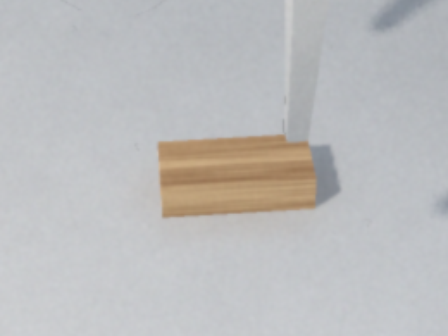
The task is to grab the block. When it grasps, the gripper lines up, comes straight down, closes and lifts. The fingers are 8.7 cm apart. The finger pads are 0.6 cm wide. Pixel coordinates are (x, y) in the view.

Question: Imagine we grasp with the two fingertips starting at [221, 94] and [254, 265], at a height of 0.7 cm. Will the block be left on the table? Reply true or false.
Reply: false
